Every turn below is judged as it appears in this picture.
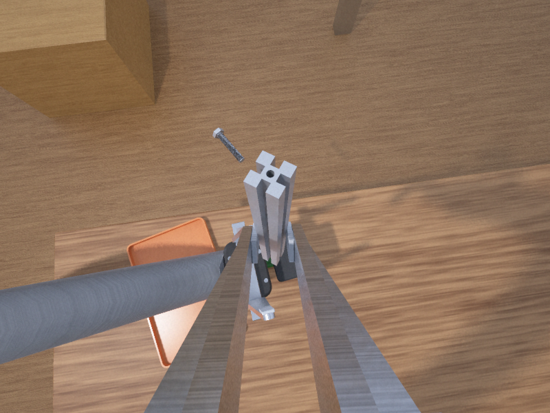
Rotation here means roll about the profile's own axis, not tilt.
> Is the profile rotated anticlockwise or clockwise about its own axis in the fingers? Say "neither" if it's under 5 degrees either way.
Clockwise
